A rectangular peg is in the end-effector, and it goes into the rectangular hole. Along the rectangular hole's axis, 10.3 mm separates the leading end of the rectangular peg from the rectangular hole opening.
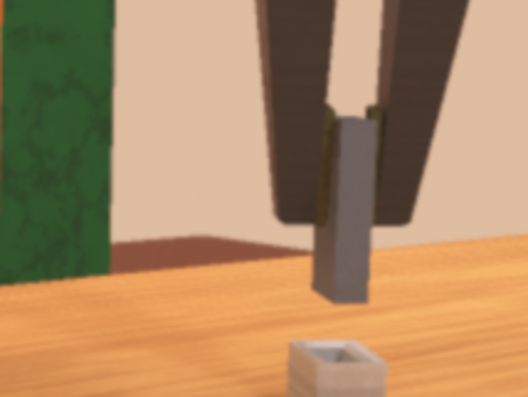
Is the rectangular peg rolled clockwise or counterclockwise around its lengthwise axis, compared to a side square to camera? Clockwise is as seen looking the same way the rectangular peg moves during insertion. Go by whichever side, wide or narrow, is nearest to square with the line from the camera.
counterclockwise
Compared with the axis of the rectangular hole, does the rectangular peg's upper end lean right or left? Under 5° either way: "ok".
ok
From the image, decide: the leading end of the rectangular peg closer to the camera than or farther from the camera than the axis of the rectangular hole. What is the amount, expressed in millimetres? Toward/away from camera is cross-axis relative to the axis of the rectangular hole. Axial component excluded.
Unclear from this view: somewhere between 9.0 mm closer and 2.0 mm farther. A closer look or another angle would help.
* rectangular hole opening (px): x=336, y=351
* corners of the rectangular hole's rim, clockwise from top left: x=307, y=342, x=342, y=342, x=367, y=360, x=329, y=360
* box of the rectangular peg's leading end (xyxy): [311, 289, 368, 304]
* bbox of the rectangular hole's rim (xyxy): [307, 342, 367, 360]
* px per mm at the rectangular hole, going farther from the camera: 0.9
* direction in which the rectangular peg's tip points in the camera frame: [-0.03, 0.98, 0.19]
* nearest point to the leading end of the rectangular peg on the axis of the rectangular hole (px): x=338, y=296
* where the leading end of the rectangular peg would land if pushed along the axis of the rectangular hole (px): x=336, y=351
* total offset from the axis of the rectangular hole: 0.1 mm
